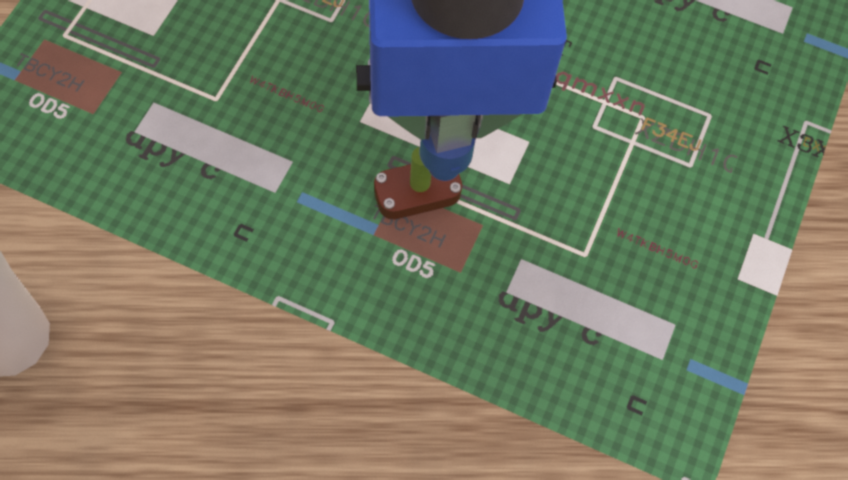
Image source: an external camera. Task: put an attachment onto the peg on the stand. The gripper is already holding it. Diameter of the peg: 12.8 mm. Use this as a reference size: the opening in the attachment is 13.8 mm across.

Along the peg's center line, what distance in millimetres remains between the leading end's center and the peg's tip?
9.6 mm

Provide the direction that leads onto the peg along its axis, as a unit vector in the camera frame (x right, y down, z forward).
[-0.04, 0.40, 0.91]

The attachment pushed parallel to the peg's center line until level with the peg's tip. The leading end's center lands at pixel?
[443, 174]

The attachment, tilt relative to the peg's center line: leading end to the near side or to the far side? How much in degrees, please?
0°

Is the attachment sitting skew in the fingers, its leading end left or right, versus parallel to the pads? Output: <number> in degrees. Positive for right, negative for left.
0

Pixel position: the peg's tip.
[422, 155]

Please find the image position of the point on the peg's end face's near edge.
[421, 165]

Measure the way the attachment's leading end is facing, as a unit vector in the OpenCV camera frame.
[-0.04, 0.40, 0.91]

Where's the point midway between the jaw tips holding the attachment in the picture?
[449, 126]

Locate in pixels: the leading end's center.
[444, 166]

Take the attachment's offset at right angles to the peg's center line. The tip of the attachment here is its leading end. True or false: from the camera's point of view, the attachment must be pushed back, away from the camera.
True

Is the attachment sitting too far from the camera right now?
No

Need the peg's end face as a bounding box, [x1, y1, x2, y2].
[411, 146, 433, 165]

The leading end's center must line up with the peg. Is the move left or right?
left

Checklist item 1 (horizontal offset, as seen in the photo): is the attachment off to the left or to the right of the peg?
Right

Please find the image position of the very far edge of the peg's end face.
[423, 146]
